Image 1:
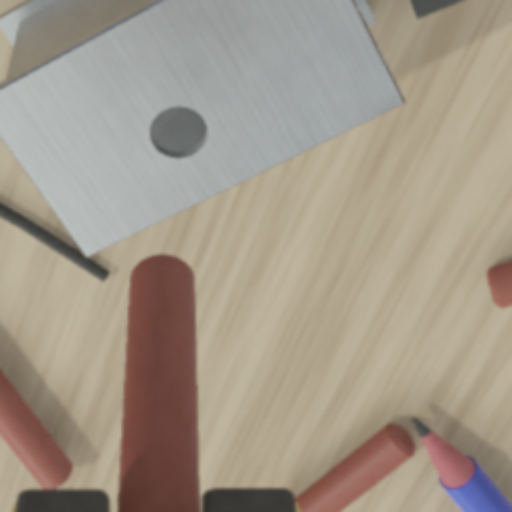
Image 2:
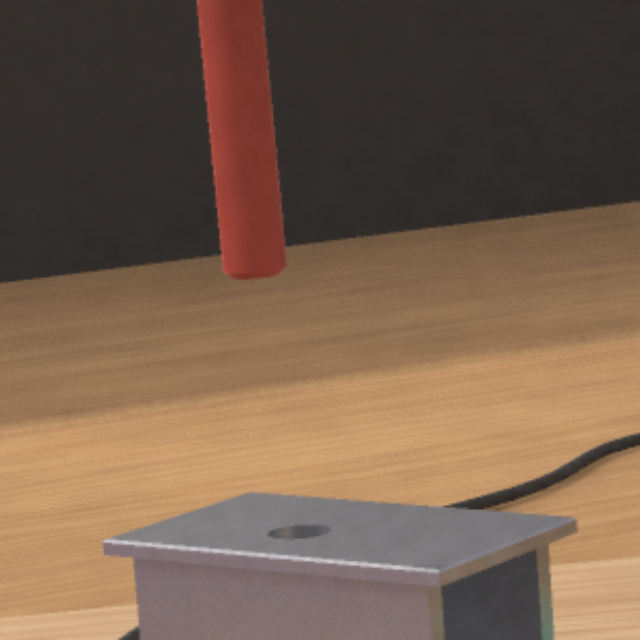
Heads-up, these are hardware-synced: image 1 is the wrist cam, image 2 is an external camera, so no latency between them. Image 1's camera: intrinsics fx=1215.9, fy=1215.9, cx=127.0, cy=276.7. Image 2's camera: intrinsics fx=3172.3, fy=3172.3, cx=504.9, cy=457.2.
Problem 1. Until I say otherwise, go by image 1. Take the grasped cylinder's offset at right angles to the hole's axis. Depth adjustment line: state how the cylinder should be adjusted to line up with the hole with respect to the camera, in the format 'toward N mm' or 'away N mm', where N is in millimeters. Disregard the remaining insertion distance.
toward 2.5 mm

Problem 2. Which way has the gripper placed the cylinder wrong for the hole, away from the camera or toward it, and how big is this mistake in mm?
Away from the camera, 2.5 mm.

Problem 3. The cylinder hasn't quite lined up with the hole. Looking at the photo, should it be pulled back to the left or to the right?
It should be pulled back to the right.

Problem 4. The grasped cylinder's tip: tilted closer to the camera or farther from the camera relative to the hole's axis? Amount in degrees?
1° closer

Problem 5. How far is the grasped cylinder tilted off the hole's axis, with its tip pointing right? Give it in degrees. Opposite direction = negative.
1
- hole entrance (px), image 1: (178, 132)
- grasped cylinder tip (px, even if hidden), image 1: (162, 277)
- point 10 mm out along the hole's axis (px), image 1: (179, 165)
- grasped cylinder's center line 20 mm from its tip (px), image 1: (160, 376)
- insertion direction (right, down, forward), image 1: [0.02, -0.57, 0.82]
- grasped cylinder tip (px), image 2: (255, 275)
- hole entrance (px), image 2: (300, 531)
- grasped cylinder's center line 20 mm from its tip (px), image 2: (241, 126)
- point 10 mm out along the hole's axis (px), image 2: (294, 459)
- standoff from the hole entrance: 35.2 mm
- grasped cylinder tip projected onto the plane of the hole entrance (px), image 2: (275, 531)
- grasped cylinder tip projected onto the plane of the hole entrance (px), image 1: (161, 147)
